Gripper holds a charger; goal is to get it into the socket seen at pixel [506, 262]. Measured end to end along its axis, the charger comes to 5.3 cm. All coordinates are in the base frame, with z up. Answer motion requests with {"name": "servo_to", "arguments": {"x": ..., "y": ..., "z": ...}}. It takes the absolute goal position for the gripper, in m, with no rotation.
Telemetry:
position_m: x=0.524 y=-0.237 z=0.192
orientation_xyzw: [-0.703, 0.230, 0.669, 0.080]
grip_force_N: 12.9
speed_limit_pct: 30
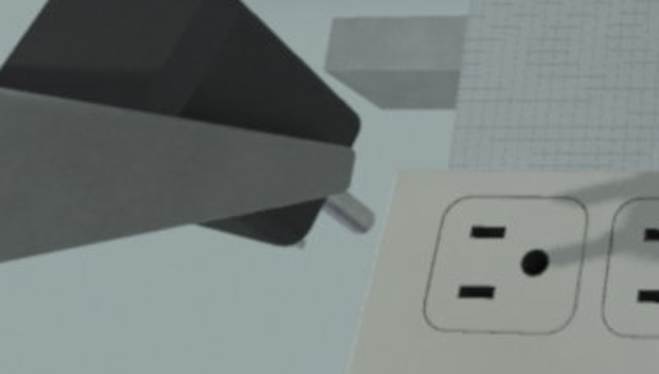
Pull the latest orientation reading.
[-0.703, 0.230, 0.669, 0.080]
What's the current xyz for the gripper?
x=0.524 y=-0.237 z=0.192
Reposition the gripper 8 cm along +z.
{"name": "servo_to", "arguments": {"x": 0.524, "y": -0.237, "z": 0.272}}
